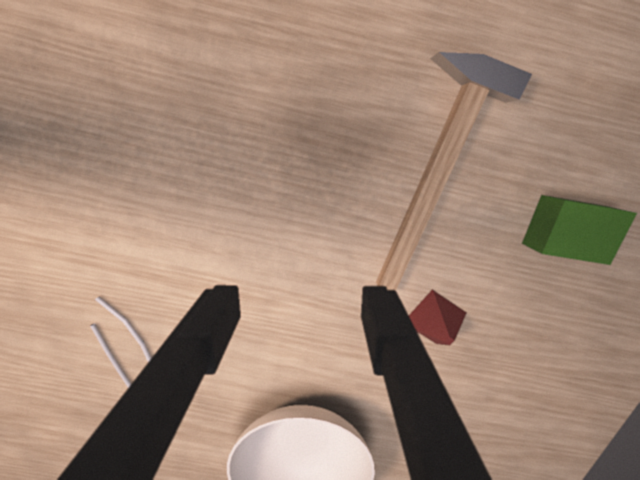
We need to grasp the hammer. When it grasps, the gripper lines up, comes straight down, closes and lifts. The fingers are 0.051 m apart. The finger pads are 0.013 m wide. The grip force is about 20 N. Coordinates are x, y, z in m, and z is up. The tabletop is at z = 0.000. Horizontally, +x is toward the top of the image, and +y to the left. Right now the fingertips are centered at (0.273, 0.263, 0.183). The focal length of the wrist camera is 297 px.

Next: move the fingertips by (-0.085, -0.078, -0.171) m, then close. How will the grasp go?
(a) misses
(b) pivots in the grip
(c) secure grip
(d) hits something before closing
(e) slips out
b

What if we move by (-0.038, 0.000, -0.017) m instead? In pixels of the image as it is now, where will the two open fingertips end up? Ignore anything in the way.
(255, 350) and (354, 351)

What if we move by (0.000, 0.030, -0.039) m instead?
(203, 265) and (296, 265)
